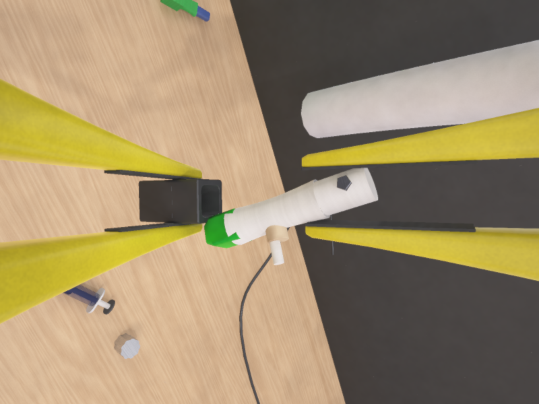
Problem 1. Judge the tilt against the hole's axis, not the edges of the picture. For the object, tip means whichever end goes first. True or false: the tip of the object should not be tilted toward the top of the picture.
False

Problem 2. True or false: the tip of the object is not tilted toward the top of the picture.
True

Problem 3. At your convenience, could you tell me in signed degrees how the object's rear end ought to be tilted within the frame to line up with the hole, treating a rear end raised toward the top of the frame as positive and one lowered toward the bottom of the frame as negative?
-18°

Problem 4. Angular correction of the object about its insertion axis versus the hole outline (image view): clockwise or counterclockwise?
counterclockwise

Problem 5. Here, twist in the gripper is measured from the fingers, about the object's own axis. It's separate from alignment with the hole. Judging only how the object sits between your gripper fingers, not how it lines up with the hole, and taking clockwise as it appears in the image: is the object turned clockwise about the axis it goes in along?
Yes

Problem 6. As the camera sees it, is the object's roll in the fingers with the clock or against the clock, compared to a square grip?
with the clock

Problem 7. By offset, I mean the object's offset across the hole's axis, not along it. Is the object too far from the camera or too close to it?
Too close to the camera, by 1 mm.

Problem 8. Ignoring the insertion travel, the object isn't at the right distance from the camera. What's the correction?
Move it farther from the camera.

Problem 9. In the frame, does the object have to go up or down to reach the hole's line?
It has to go up in the frame.
